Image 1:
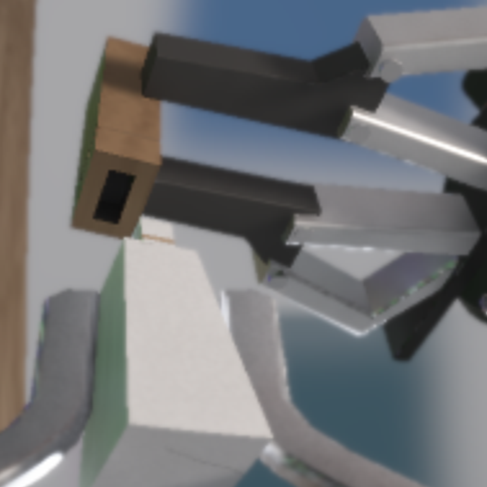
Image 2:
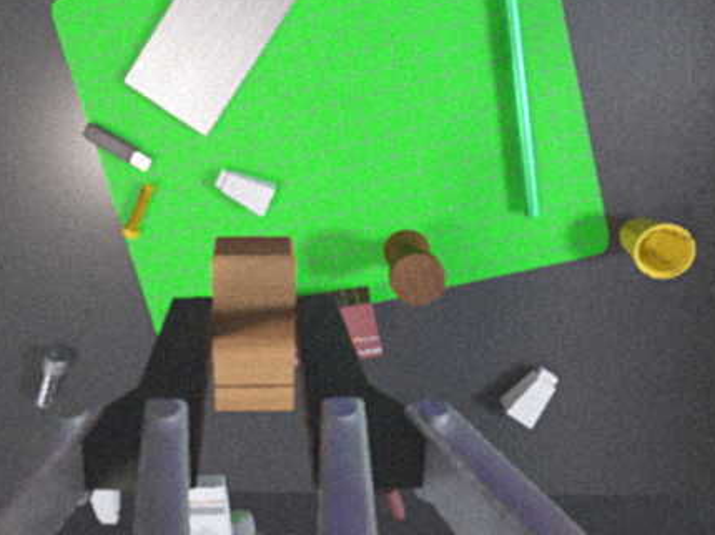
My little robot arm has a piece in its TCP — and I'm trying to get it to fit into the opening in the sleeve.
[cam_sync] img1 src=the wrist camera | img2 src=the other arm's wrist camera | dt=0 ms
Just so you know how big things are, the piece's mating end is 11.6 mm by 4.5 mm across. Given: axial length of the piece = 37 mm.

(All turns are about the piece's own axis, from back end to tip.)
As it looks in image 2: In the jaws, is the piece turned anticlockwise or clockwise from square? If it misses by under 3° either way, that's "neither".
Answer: anticlockwise
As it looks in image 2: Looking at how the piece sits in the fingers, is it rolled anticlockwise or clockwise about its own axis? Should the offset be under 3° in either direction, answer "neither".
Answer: anticlockwise
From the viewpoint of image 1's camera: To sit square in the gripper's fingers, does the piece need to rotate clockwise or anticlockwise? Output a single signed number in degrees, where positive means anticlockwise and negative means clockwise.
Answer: 20
